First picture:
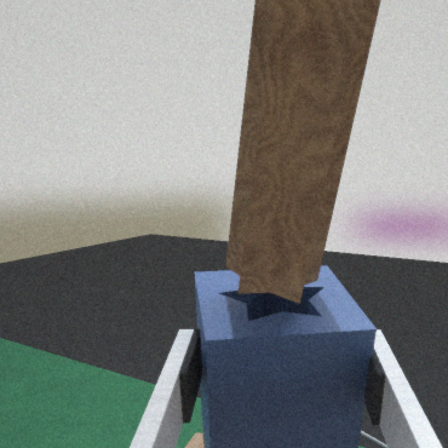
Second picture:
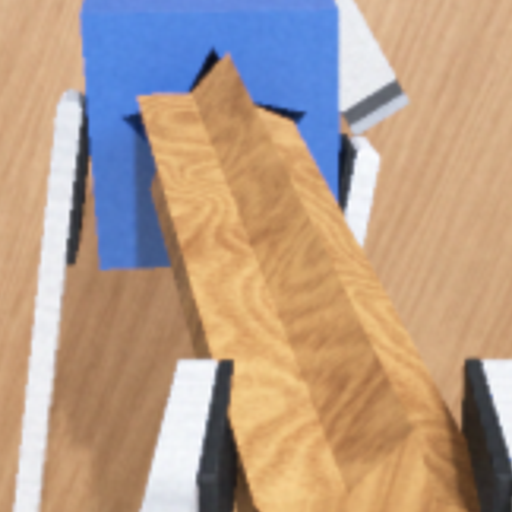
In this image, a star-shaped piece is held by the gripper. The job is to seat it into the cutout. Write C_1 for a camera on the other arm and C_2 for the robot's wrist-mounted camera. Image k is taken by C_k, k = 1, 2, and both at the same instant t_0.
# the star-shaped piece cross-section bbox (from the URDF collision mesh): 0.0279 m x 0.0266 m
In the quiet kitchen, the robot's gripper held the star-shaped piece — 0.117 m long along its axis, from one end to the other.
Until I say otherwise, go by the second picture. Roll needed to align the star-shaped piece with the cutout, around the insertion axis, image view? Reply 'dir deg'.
ccw 13

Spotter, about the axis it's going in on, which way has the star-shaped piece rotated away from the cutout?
Clockwise

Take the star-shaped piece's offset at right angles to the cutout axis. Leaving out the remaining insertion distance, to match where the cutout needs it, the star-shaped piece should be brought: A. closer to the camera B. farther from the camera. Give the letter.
B

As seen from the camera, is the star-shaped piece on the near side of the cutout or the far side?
near

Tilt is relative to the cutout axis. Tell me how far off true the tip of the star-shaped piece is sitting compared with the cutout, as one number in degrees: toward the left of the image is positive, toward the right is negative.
6°

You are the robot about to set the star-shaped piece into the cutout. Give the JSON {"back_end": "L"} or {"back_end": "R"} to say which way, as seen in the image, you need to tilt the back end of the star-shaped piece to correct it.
{"back_end": "L"}

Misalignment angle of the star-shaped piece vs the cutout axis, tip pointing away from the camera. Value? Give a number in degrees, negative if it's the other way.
-5

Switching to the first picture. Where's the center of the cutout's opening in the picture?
(275, 297)

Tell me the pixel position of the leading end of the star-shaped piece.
(270, 280)

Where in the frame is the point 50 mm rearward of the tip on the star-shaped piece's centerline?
(303, 89)

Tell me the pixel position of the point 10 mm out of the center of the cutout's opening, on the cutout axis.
(276, 264)

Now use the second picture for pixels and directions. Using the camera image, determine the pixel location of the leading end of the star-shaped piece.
(210, 133)

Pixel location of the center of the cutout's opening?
(215, 144)

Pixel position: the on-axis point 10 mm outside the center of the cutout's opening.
(217, 162)

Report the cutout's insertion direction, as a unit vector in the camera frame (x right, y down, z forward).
[-0.11, -0.47, 0.88]

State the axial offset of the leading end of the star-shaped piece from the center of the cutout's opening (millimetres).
4.2 mm

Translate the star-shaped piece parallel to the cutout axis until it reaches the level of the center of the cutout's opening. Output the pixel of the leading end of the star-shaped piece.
(210, 126)

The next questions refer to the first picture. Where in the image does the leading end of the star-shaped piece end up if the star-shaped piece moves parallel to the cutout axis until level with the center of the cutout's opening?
(270, 293)
